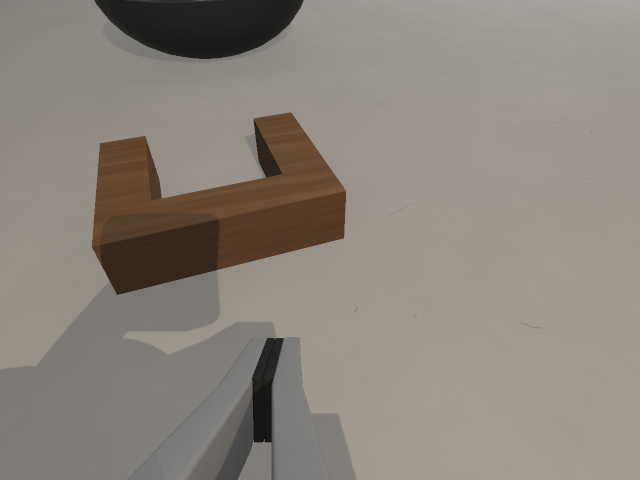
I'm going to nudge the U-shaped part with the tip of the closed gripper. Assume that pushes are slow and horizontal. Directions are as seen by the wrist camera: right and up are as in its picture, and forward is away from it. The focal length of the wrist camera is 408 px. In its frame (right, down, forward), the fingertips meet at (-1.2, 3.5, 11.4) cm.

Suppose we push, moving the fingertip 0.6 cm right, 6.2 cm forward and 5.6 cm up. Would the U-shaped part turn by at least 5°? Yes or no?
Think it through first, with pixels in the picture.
The push goes from (275, 363) to (305, 189).
In the picture, it goes mostly up.
The center of mass is at (220, 198). Projected to the push's height, it's at (217, 181).
The push's line passes right of the center of mass.
Pushing up, right of the center of mass, turns it counterclockwise.
Answer: Yes
